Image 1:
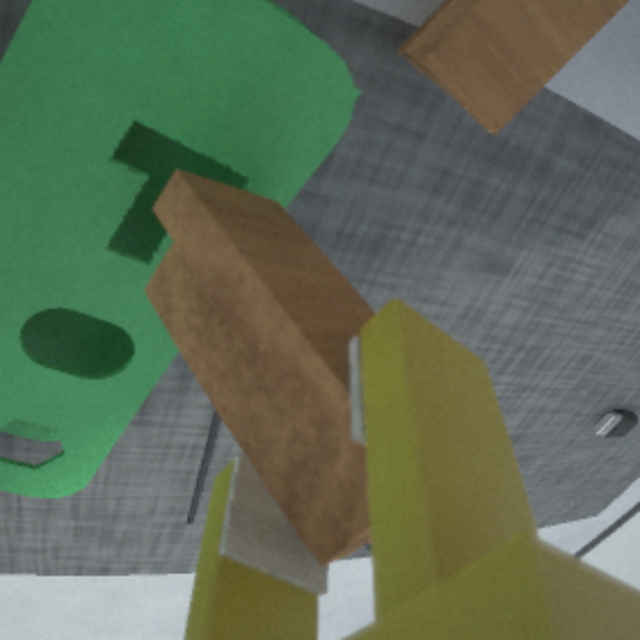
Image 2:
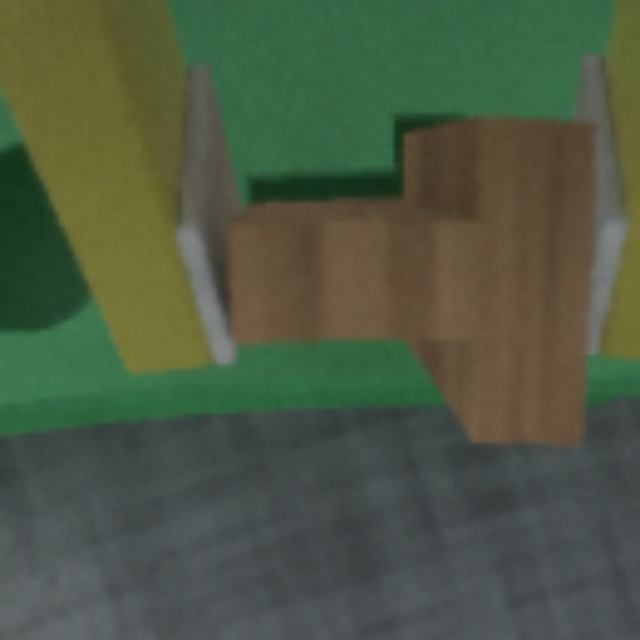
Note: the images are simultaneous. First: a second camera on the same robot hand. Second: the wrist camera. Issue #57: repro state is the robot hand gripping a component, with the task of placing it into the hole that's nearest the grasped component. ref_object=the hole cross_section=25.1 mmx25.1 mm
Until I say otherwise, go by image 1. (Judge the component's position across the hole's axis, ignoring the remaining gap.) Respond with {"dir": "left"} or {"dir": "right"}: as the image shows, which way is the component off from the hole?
{"dir": "right"}
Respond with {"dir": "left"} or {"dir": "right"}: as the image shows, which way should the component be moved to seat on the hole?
{"dir": "left"}
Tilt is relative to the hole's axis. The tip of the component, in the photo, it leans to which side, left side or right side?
left
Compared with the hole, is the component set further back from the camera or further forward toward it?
Further back
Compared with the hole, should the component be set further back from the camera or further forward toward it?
Further forward
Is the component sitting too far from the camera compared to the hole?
Yes
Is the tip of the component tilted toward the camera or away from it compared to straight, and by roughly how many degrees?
Toward the camera, 11°
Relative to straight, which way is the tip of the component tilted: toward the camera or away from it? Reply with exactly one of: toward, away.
toward
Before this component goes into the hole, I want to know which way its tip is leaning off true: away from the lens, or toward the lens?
Toward the lens
